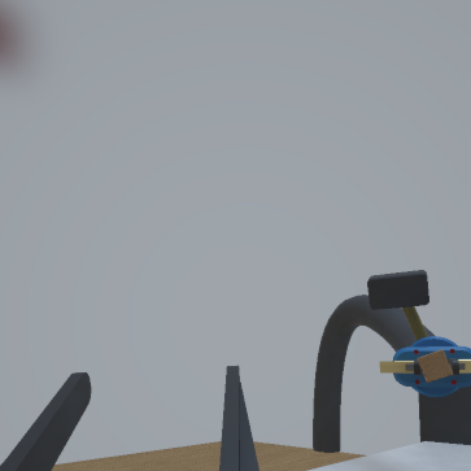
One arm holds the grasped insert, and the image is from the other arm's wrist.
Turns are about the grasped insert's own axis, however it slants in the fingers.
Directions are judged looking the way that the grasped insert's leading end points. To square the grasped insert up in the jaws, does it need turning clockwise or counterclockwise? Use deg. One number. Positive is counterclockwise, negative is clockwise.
20
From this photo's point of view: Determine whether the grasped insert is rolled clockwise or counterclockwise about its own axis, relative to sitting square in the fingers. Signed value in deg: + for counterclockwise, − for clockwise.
20
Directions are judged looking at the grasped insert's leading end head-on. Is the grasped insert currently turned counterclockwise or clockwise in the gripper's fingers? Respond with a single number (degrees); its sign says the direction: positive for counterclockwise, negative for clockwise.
20
